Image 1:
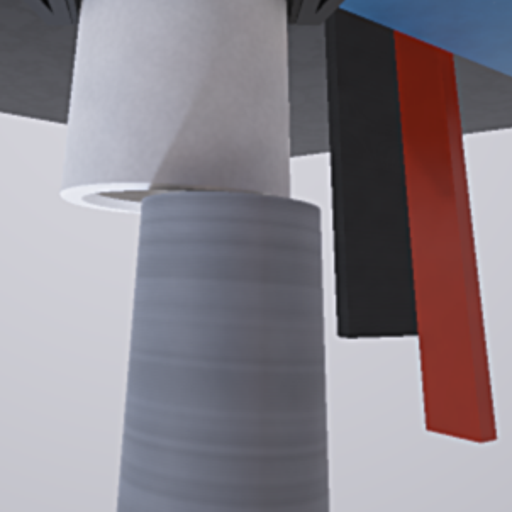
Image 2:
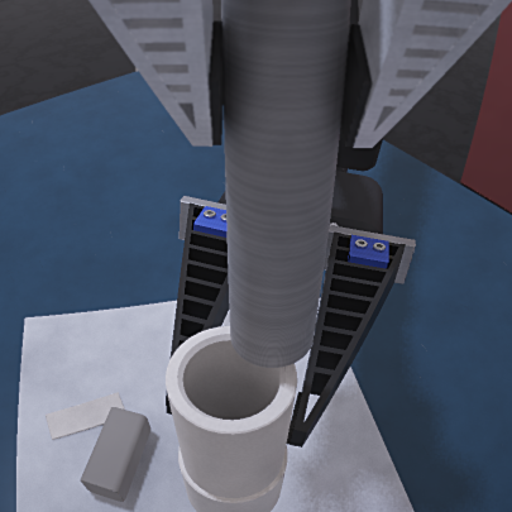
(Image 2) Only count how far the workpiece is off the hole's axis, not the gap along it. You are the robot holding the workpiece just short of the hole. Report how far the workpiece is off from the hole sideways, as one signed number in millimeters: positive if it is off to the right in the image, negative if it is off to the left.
+9.9 mm
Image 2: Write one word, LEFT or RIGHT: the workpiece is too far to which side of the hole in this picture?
RIGHT
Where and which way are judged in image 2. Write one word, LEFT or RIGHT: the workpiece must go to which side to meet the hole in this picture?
LEFT
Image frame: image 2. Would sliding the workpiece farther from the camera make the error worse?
Yes
